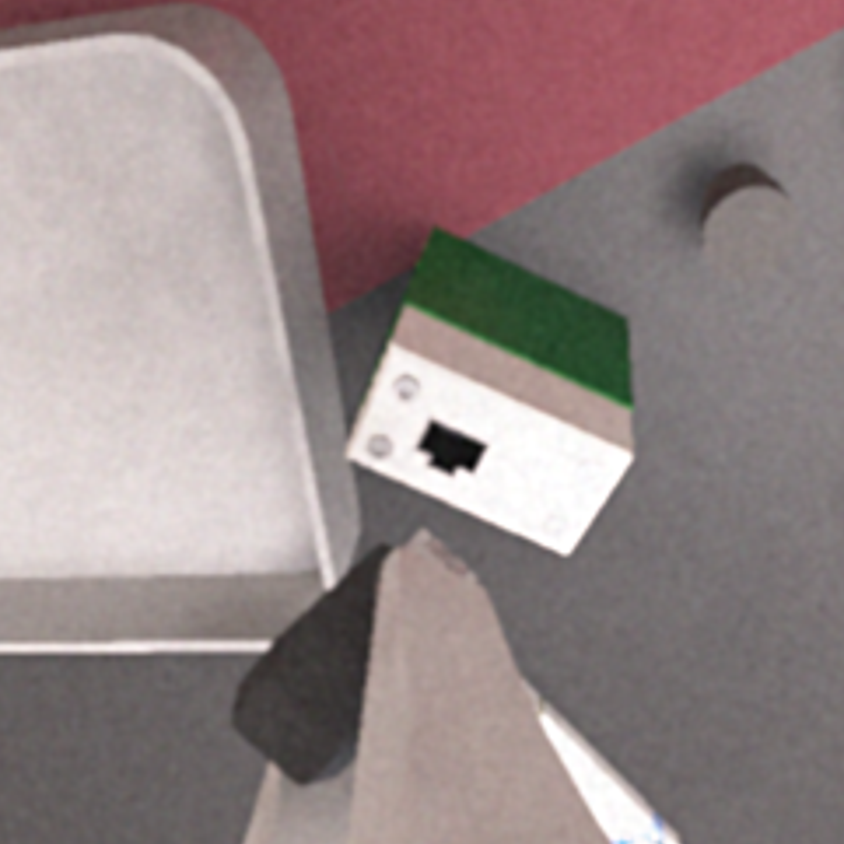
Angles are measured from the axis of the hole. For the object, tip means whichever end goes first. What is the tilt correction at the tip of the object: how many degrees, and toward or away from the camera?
5.5° toward the camera

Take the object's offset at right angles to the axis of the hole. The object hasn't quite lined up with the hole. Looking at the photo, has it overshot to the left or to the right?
It has overshot to the right.

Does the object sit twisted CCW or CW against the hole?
It sits twisted 11.1° CW.

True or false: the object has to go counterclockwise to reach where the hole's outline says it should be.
True.

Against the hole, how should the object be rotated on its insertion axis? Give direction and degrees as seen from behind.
Anticlockwise 11.1°

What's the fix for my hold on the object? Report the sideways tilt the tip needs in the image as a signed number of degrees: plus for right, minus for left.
-16.7°

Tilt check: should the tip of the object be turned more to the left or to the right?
left
